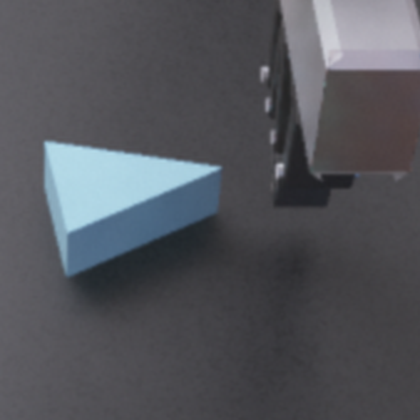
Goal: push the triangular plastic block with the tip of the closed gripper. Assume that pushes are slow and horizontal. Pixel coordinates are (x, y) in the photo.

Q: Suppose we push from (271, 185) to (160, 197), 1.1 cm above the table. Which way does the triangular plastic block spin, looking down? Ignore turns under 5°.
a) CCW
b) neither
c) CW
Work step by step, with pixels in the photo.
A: In the photo, it goes mostly left.
The center of mass is at (110, 202).
The push's line passes through the center of mass.
Pushing left, through the center of mass, slides it with almost no turn.
Answer: b
